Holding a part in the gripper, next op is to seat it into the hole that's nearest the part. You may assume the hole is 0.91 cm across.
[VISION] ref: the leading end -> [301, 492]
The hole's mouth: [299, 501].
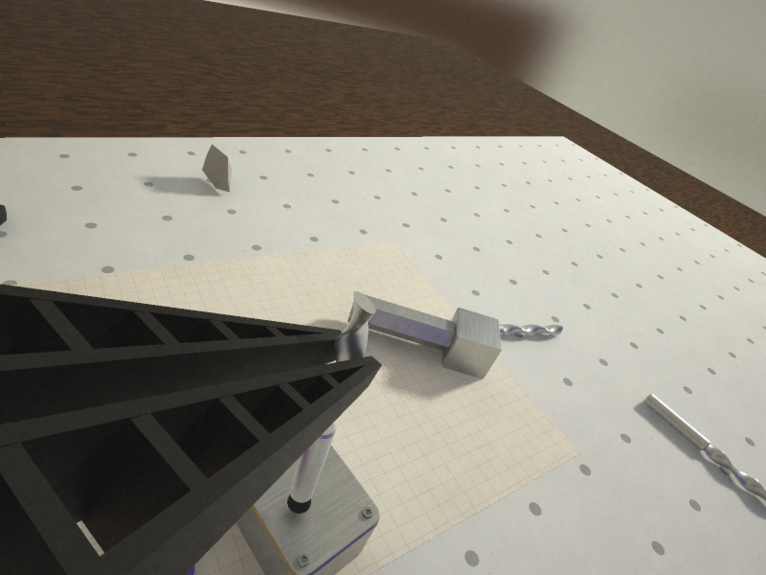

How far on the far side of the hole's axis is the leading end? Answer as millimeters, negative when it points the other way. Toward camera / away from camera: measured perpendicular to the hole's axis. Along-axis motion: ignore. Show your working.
Leading end at [301, 492], hole at [299, 501]
Gap along the axis ≈ 8.6 mm
Pushed straight in, it lands at [297, 503]
Its miss has a component of 2.2 px towards the camera
Scale that way ≈ 2.62 px/mm
Offset = 2.2 / 2.62 = 0.8 mm
Answer: -0.8
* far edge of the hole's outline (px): [303, 490]
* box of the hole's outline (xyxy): [287, 489, 311, 513]
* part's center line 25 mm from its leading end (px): [313, 456]
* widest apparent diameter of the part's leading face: 19 px
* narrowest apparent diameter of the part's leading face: 18 px
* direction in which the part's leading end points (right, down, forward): [-0.27, 0.75, 0.60]
